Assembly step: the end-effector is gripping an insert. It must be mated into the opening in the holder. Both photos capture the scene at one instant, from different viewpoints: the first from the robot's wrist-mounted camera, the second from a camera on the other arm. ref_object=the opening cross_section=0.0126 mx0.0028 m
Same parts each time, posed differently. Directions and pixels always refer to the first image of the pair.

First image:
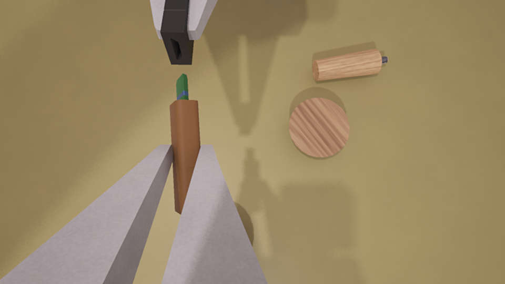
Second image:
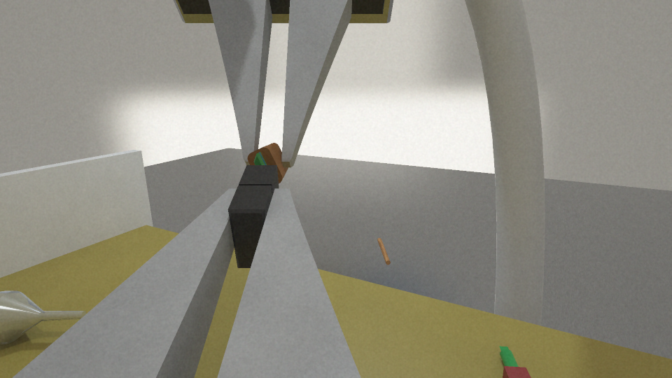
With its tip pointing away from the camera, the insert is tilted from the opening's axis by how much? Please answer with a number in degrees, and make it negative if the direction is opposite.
-20.1
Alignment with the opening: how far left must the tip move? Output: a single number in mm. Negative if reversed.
3
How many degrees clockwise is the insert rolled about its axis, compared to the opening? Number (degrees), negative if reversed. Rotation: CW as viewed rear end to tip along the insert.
24.1
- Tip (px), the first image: (182, 77)
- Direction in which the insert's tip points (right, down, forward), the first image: [-0.06, -1.00, 0.05]

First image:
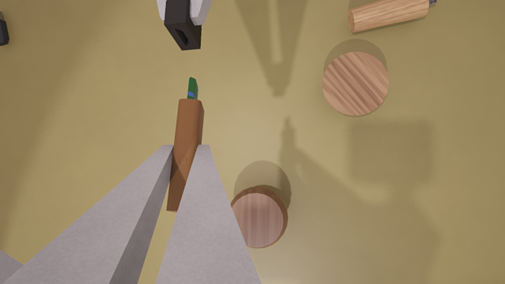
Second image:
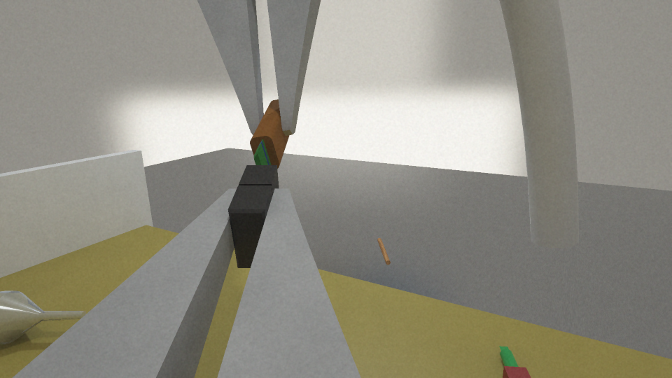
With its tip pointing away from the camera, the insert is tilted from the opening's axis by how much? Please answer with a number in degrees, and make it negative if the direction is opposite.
0.1
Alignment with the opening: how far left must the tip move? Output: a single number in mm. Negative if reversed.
6
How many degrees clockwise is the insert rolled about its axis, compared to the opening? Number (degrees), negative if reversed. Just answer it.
11.0
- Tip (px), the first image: (194, 82)
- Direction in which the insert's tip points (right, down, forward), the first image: [0.04, -0.96, 0.27]

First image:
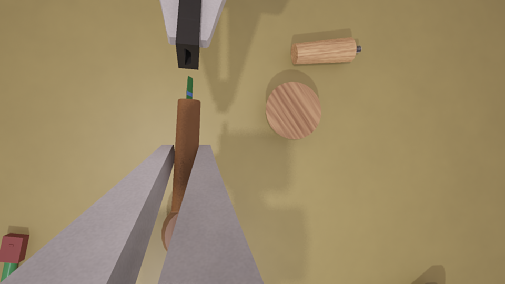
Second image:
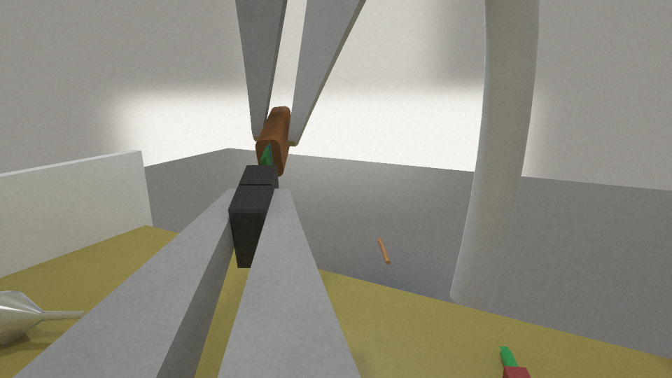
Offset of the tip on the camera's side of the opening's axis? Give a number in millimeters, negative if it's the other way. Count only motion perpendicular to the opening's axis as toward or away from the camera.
1
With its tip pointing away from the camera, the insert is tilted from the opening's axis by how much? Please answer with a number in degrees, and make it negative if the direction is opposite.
-2.9
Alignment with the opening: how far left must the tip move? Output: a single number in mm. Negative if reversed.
1
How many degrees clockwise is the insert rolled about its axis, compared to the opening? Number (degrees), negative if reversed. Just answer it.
4.1
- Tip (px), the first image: (189, 81)
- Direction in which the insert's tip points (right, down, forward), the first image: [-0.01, -0.97, 0.24]
